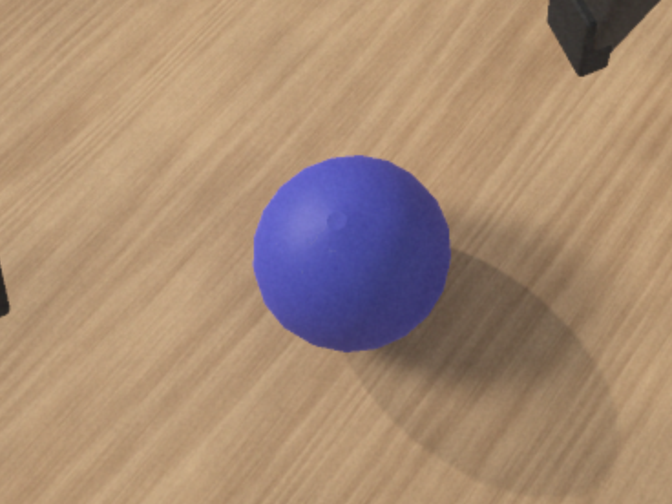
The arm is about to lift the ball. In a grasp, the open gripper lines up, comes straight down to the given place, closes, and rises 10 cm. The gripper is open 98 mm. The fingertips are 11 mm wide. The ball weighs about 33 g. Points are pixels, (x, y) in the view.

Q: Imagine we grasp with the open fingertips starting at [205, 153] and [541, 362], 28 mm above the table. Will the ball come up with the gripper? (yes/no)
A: yes
